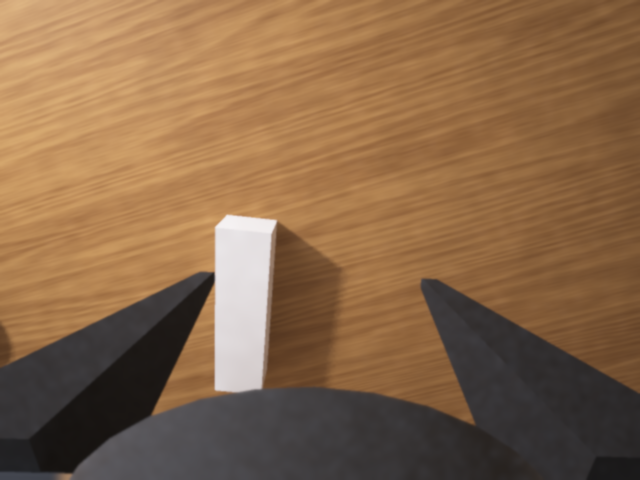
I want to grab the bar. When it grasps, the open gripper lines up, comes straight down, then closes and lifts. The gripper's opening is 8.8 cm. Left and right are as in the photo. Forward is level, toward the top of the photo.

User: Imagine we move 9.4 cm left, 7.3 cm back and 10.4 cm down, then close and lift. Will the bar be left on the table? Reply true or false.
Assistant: true

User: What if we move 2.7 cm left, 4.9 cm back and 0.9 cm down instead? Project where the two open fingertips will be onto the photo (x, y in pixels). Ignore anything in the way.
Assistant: (178, 355) and (352, 361)

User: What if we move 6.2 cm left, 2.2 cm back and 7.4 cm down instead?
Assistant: (158, 256) and (291, 260)

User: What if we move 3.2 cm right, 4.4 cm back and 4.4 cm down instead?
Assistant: (298, 310) and (445, 314)

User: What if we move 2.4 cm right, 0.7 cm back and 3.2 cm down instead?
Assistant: (281, 261) and (448, 266)
